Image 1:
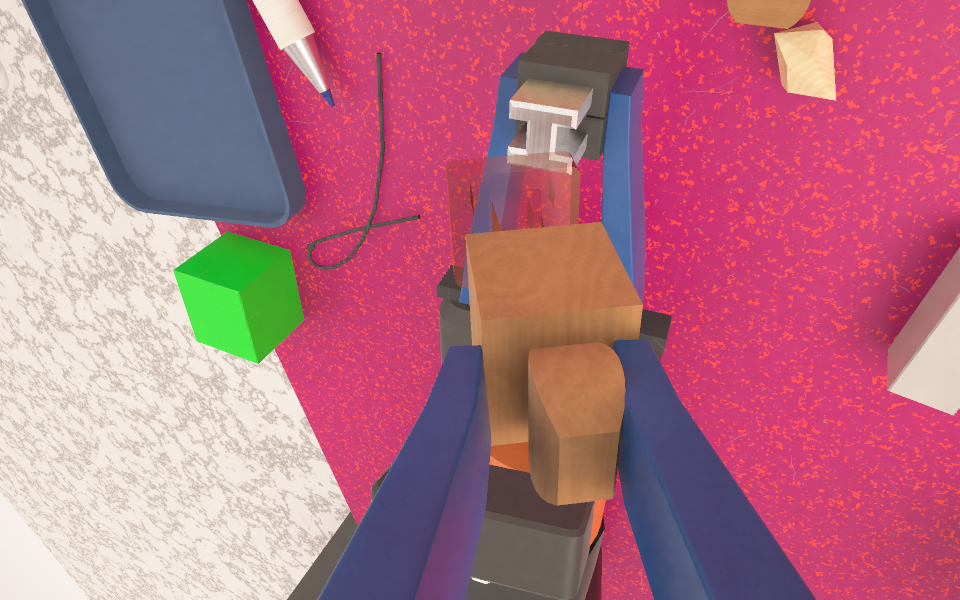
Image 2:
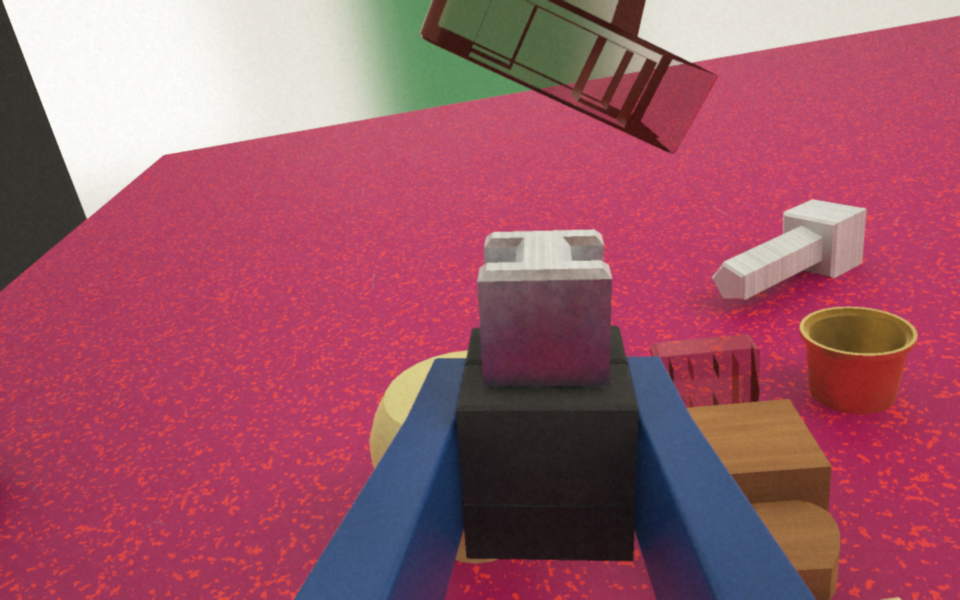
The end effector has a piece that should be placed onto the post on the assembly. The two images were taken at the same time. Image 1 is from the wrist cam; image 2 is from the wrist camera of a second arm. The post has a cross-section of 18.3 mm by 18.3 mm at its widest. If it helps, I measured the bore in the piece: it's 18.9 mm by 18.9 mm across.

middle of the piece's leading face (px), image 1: (509, 211)
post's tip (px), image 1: (539, 140)
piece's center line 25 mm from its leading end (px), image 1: (526, 267)
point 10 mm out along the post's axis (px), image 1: (528, 156)
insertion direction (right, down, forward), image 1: [0.35, -0.57, 0.74]
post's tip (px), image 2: (543, 248)
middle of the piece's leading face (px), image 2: (542, 82)
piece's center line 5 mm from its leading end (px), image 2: (560, 42)
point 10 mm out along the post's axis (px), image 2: (542, 182)
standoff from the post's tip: 24.6 mm
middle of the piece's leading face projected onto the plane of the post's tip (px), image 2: (545, 269)
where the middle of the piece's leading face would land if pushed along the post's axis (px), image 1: (538, 167)

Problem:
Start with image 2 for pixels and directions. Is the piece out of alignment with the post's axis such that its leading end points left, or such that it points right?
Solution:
left

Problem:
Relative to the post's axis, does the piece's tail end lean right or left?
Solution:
right

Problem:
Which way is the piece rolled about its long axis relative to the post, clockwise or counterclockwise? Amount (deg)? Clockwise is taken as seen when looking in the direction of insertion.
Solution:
3° counterclockwise

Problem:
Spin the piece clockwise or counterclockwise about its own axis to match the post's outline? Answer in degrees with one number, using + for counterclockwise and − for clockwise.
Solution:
-3

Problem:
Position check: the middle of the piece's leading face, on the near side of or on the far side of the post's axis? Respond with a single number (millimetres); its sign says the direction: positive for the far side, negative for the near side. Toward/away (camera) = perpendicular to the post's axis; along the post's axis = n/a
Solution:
-8.0

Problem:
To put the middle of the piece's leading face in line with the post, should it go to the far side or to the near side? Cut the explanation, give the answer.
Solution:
far side

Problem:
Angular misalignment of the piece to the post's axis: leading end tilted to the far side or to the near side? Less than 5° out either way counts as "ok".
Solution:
ok

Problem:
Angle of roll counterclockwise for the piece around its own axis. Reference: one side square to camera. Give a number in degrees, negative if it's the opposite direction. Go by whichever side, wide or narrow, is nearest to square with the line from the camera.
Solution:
6
